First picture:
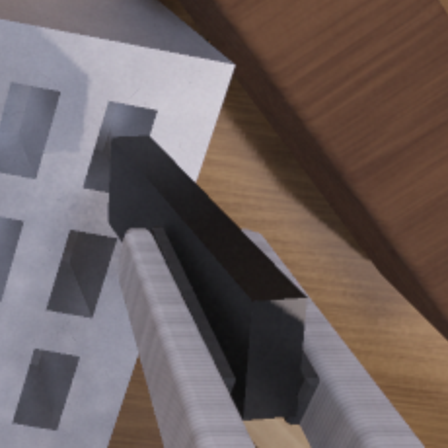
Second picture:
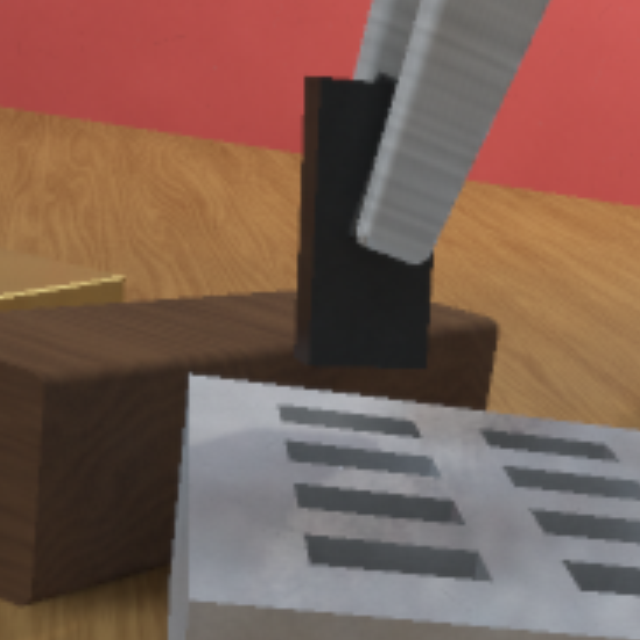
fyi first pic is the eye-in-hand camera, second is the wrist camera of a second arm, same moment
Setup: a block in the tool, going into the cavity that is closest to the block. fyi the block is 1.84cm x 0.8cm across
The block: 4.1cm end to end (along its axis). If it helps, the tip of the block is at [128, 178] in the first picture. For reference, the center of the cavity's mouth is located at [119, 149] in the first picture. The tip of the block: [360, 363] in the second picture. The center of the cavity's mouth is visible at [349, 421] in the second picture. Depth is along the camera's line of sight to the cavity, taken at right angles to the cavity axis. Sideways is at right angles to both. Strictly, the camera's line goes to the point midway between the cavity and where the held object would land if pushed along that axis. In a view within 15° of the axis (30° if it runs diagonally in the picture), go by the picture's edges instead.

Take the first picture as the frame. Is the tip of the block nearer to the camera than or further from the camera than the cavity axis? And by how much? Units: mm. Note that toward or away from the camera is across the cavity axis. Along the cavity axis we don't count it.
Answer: Nearer, 1 mm
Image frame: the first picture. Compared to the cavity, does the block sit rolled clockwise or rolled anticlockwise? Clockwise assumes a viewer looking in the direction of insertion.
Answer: Anticlockwise
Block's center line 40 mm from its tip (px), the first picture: [272, 356]
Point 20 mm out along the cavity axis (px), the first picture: [163, 216]
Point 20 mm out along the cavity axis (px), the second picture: [366, 292]
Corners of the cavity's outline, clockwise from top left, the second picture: [277, 404], [413, 420], [422, 438], [281, 421]
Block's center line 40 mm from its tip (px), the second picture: [374, 86]
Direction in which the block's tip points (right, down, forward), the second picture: [-0.09, 0.95, 0.31]
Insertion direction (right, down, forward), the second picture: [-0.17, 0.92, 0.35]
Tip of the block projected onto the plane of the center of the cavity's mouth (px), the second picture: [352, 424]
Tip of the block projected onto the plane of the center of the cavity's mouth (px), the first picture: [109, 148]
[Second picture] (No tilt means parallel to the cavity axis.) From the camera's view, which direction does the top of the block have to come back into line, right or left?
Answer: Right
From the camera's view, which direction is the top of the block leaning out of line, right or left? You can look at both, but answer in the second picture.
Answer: Left
